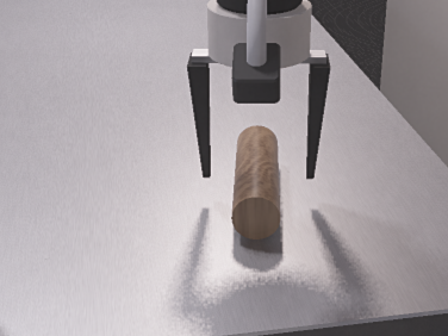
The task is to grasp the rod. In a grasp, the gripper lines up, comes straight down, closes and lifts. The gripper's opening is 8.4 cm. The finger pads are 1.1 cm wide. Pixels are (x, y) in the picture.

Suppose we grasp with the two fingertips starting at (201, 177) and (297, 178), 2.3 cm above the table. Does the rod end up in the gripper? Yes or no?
Yes
